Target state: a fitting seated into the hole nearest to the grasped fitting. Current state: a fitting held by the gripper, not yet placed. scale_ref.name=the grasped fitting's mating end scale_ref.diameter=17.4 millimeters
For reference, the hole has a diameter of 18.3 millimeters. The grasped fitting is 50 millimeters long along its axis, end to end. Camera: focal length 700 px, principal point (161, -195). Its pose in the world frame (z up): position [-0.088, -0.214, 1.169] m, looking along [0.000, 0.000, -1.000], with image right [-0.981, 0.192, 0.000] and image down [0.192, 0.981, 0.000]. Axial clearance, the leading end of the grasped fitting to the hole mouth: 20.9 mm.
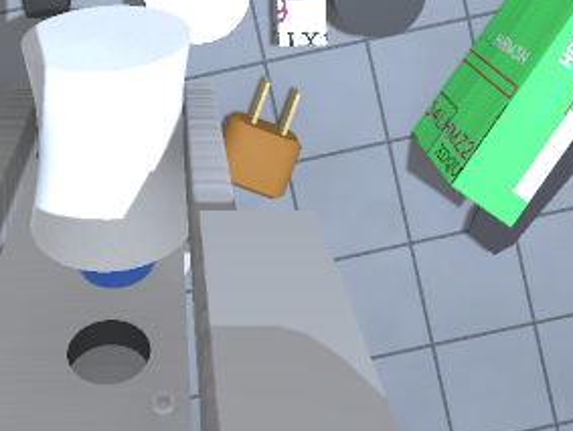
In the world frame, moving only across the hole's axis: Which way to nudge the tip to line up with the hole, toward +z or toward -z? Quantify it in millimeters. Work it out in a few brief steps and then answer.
Move to the right ≈ -1.8 mm, along [-0.98, 0.19, -0.07]
Move further from the camera ≈ 1.7 mm, along [0.07, -0.01, -1.00]
z: -1.8 × -0.07 + 1.7 × -1.0 = -1.6 mm
Answer: -z, 1.6 mm
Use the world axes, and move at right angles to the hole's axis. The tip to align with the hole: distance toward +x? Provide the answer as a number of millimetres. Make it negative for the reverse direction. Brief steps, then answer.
Move to the right ≈ -1.8 mm, along [-0.98, 0.19, -0.07]
Move further from the camera ≈ 1.7 mm, along [0.07, -0.01, -1.00]
x: -1.8 × -0.98 + 1.7 × 0.07 = 1.9 mm
Answer: 1.9
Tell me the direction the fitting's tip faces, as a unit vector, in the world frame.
[0.15, 0.99, -0.06]
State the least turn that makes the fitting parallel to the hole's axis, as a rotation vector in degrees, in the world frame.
[3, -1, -2]
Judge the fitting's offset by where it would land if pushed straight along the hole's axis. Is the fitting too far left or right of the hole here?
right
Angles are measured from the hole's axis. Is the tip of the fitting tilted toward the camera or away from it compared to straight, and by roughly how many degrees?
Away from the camera, 3°
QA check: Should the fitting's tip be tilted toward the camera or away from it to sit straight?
The tip should be tilted 3° toward the camera.
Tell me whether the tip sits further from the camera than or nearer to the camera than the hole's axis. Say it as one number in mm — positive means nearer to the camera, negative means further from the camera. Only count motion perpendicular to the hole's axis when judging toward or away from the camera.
1.7
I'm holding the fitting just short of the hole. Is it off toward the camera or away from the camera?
It's off toward the camera.
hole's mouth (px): (109, 350)
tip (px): (117, 259)
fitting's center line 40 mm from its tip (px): (109, 80)
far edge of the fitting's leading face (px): (117, 234)
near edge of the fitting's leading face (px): (117, 288)
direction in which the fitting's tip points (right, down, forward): [0.04, 1.00, 0.06]
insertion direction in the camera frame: [0.00, 1.00, 0.00]
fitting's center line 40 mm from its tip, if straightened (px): (117, 75)
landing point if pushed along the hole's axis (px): (117, 356)
